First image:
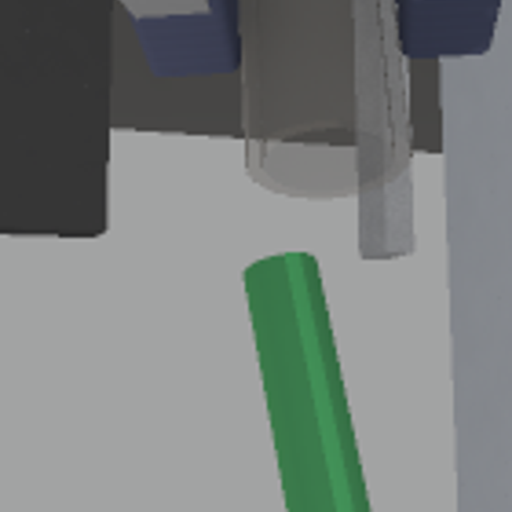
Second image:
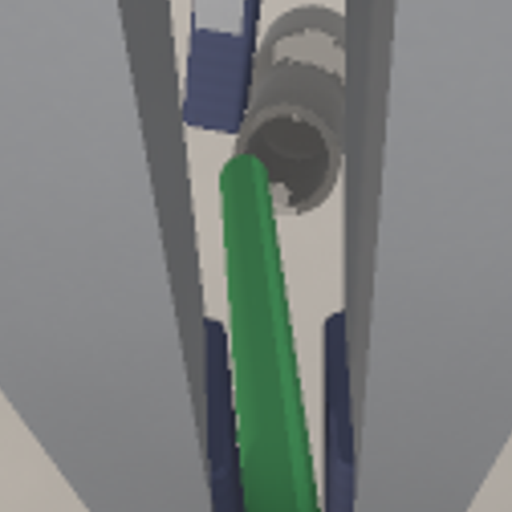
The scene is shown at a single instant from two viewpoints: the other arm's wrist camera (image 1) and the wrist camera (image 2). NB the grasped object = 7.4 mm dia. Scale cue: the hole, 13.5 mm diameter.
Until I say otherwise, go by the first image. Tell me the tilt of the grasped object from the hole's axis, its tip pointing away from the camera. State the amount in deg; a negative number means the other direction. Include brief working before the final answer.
If it were straight, the grasped object would be seen about 67° from end-on
It's seen about 70° from end-on
Its back end leans 70 - 67 = 3° away from the camera, so its tip points toward the camera
Answer: -3
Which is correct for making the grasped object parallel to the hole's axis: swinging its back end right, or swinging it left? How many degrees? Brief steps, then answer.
Tip at [280, 267]
20 mm back along its center line: [321, 474]
If it were straight, that would be at [290, 475]
The difference has a component of 30.6 px right
At about 11.17 px/mm, that's 30.6 / 11.17 = 2.7 mm
Its back end leans asin(2.7 / 20) = 8° that way, so its tip points left
Answer: left, 8°
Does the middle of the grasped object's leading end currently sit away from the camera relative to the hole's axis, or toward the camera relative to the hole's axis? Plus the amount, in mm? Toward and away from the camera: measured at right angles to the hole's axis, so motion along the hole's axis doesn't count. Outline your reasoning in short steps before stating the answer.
The first image: tip at [280, 267], hole at [329, 161]
The second image: tip at [244, 179], hole at [286, 161]
Let g be the gap along the axis, d the offset away from the first image's camera, and s the offset to the right in the first image
s ≈ -5.5 mm
In the first image it looks 9.9 mm out along the axis: 0.88 g + 0.47 d + 0.01 s = 9.9
In the second image it looks 4.3 mm out along the axis: 0.24 g + 0.97 d - 0.09 s = 4.3
Solving: g = 10.6 mm, d = 1.3 mm
Answer: away, 1.3 mm
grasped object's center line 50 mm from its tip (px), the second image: [259, 316]
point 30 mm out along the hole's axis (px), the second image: [272, 213]
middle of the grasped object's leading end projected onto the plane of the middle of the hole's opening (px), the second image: [250, 162]
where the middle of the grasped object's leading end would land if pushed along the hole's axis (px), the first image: [275, 170]
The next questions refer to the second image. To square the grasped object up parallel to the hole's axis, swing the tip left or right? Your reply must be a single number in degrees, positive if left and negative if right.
-7
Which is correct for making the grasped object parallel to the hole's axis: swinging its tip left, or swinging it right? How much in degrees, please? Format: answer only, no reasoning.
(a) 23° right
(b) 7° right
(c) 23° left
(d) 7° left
b
